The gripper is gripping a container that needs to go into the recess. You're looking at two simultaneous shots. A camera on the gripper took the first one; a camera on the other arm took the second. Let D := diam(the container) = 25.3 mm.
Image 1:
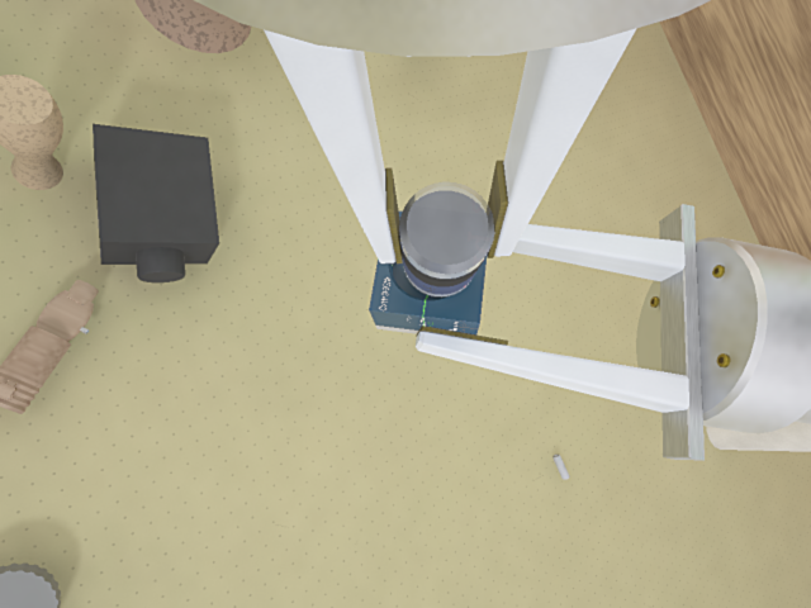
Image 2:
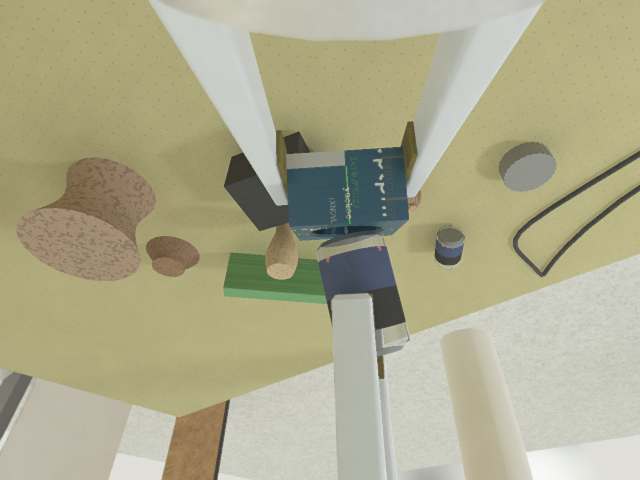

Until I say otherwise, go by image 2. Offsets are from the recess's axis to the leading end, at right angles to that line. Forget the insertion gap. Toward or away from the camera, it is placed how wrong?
Too much toward the camera

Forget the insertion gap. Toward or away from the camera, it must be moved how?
Away from the camera

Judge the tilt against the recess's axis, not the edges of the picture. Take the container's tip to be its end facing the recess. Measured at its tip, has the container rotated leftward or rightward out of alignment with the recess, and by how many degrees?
Leftward, 10°

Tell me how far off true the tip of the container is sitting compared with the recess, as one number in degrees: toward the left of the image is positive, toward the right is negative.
10°

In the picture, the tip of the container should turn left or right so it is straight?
right

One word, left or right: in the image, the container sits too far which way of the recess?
right

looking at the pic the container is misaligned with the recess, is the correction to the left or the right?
to the left

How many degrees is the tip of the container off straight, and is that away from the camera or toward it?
3°, away from the camera
